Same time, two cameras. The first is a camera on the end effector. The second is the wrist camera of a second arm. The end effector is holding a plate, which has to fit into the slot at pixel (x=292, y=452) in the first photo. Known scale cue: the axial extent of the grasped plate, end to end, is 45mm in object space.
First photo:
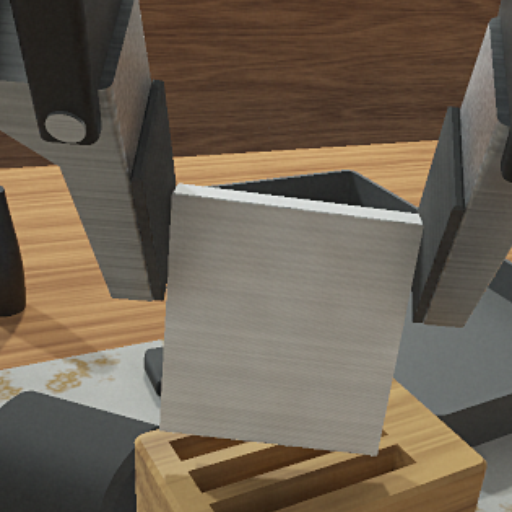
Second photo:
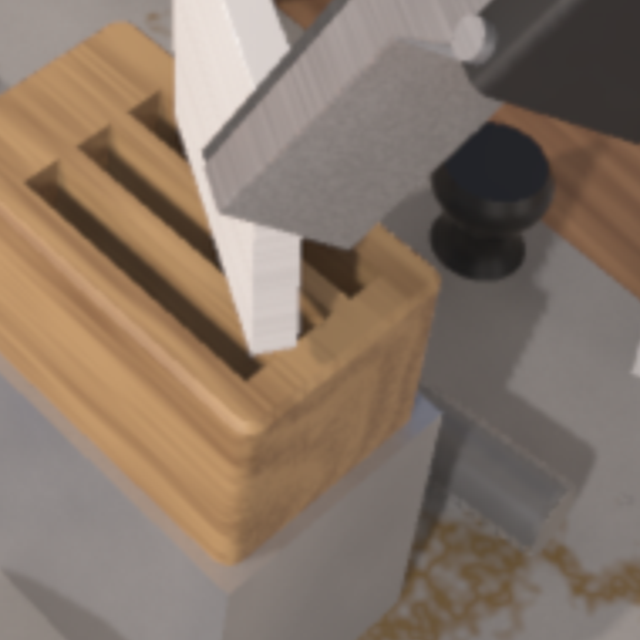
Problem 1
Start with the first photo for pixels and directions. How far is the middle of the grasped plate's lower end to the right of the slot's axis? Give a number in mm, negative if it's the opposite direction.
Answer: -5

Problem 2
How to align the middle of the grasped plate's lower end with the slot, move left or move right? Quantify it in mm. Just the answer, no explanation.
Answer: right, 5 mm

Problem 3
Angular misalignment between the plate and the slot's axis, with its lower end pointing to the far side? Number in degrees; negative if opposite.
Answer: -4

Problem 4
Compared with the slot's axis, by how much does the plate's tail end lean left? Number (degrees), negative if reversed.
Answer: -2

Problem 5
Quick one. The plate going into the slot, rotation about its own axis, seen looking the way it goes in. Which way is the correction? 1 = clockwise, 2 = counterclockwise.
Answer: 2

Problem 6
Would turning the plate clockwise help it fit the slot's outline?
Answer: No.

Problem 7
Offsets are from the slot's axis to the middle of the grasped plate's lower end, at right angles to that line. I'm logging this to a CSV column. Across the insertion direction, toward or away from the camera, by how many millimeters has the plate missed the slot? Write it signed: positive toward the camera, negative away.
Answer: 3

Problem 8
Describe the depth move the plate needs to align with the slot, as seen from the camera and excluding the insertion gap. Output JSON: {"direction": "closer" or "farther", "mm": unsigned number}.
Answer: {"direction": "farther", "mm": 3}
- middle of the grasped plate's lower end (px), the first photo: [269, 435]
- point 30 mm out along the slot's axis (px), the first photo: [306, 316]
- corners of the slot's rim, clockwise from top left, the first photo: [187, 471], [370, 417], [388, 434], [201, 493]
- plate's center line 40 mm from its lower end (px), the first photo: [295, 231]
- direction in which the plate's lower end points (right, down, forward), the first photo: [-0.13, 0.89, 0.44]
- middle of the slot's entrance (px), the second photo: [200, 227]
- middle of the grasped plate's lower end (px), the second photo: [232, 225]
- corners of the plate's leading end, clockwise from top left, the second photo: [175, 114], [216, 108], [296, 347], [251, 355]
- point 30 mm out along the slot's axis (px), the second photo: [219, 69]
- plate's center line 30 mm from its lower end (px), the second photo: [234, 58]
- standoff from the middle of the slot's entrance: 6 mm
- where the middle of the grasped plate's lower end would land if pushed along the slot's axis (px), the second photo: [229, 253]
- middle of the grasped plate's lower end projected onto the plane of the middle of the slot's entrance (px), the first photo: [267, 459]

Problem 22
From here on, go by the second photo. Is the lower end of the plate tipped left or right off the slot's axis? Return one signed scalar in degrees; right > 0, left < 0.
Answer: 5
